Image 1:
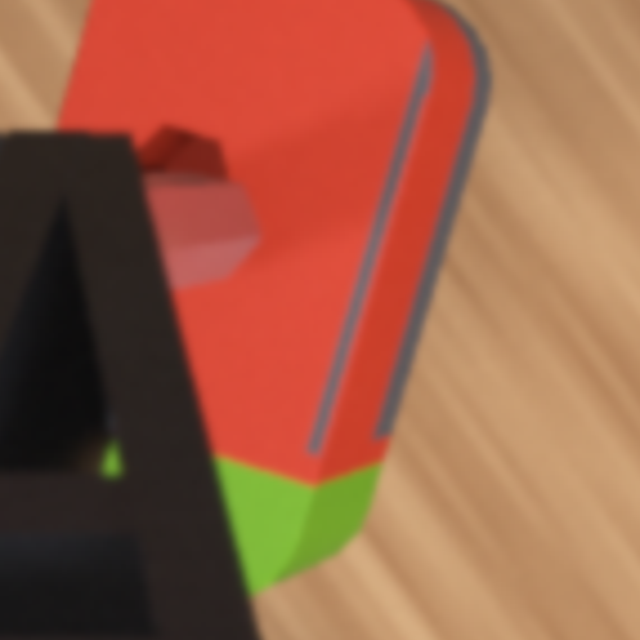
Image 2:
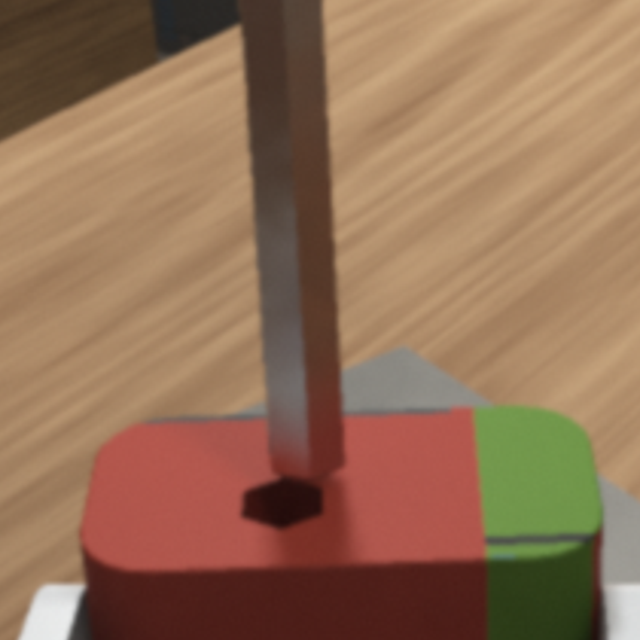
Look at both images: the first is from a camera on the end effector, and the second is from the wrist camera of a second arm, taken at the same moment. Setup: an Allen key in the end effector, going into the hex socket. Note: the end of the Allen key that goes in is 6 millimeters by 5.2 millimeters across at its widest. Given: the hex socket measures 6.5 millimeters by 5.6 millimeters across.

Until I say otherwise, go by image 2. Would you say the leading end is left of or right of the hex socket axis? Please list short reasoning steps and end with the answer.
Leading end at (307, 463), hex socket at (282, 502)
Gap along the axis ≈ 1.4 mm
Pushed straight in, it lands at (308, 479)
Its miss has a component of 27.0 px right
Scale that way ≈ 14.34 px/mm
Offset = 27.0 / 14.34 = 1.9 mm
Answer: right

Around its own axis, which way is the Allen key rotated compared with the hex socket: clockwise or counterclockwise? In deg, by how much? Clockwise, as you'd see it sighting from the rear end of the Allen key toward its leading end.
counterclockwise, 6°

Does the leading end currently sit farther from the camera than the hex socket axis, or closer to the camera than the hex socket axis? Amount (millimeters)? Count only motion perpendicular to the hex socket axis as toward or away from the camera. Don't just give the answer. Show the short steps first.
Image 2: leading end at (307, 463), hex socket at (282, 502)
Image 1: leading end at (209, 225), hex socket at (178, 180)
Let g be the gap along the axis, d the offset away from image 2's camera, and s the offset to the right in image 2
s ≈ 1.9 mm
In image 2 it looks 2.6 mm out along the axis: 0.82 g + 0.57 d = 2.6
In image 1 it looks -1.7 mm out along the axis: 0.31 g - 0.93 d + 0.18 s = -1.7
Solving: g = 1.3 mm, d = 2.6 mm
Answer: farther, 2.6 mm

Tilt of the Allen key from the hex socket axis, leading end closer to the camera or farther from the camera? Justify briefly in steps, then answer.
Leading end at (307, 463)
30 mm back along its center line: (283, 52)
If it were straight, that would be at (284, 67)
The difference has a component of 17.2 px farther from the camera
At about 5.83 px/mm, that's 17.2 / 5.83 = 3.0 mm
Its rear end leans asin(3.0 / 30) = 6° that way, so its leading end points closer to the camera
Answer: closer
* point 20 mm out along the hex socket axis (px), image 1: (45, 175)
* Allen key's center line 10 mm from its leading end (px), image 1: (167, 230)
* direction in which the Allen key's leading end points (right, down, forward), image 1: [0.00, -0.09, 1.00]
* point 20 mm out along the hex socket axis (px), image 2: (266, 247)
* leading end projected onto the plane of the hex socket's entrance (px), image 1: (216, 225)
